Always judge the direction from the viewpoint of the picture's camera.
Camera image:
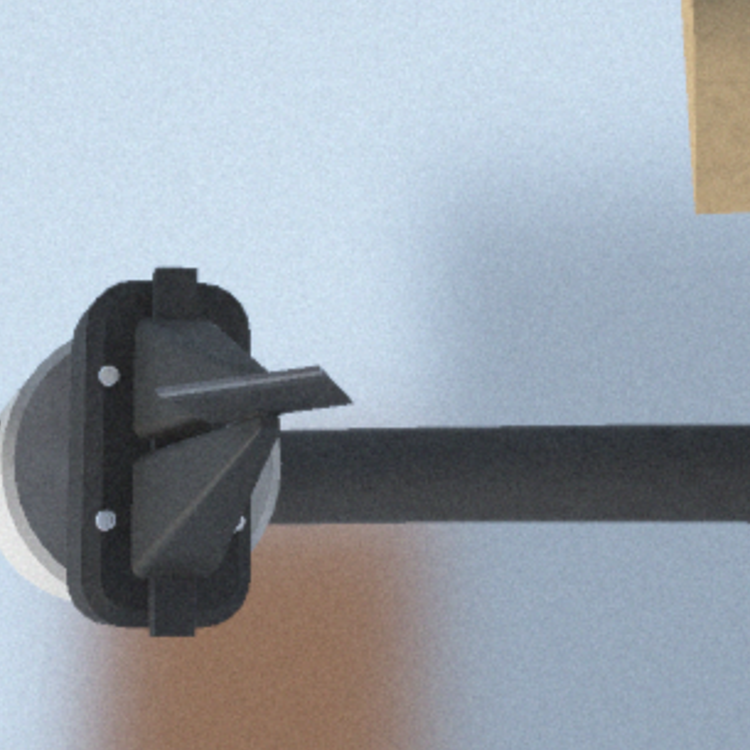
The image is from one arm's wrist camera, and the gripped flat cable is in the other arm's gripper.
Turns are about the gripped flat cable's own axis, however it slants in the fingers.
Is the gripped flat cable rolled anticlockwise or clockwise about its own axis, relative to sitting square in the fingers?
Anticlockwise
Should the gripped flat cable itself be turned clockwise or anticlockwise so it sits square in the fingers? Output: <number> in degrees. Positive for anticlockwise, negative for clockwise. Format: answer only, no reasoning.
-7
